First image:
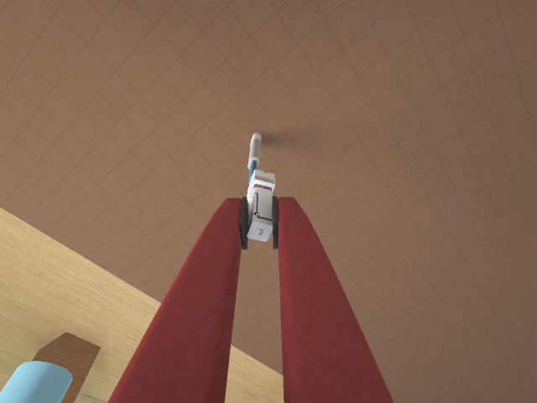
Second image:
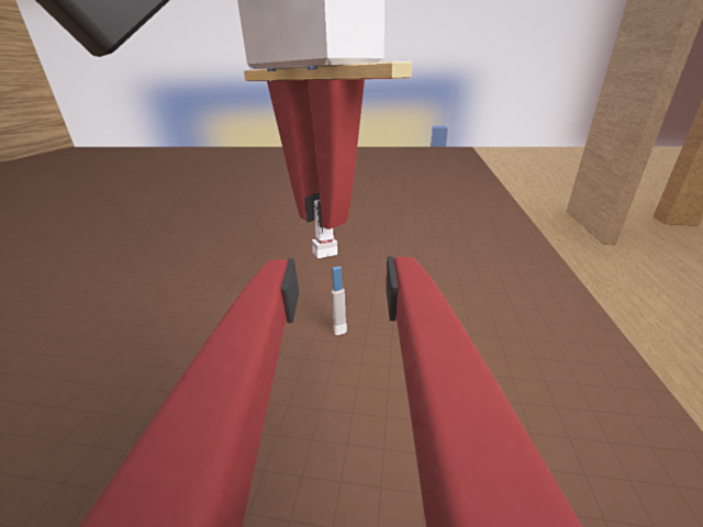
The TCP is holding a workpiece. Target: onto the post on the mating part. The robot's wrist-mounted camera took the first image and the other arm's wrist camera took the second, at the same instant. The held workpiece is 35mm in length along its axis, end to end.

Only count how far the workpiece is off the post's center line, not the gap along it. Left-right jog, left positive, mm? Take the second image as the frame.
-7.0 mm
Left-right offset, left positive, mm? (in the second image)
7.0 mm
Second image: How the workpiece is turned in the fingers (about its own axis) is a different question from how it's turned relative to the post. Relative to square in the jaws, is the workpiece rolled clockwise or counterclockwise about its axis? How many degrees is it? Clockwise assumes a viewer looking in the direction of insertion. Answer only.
clockwise, 19°
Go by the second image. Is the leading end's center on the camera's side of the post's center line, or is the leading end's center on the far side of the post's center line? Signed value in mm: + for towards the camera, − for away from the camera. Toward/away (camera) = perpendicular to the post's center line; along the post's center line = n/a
-1.1
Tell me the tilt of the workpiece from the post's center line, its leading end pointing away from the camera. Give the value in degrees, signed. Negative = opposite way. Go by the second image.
-2
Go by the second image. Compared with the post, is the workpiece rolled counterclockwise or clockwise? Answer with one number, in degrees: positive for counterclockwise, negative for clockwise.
2
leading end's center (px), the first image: [260, 182]
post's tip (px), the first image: [252, 180]
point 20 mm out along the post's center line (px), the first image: [249, 201]
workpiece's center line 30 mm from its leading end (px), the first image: [260, 223]
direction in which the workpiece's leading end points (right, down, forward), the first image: [-0.01, -0.62, 0.79]
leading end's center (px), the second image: [325, 253]
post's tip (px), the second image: [336, 267]
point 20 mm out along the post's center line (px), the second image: [334, 240]
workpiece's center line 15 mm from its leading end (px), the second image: [324, 232]
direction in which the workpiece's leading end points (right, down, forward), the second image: [0.00, 0.90, 0.45]
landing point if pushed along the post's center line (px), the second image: [326, 266]
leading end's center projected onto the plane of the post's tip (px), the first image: [261, 172]
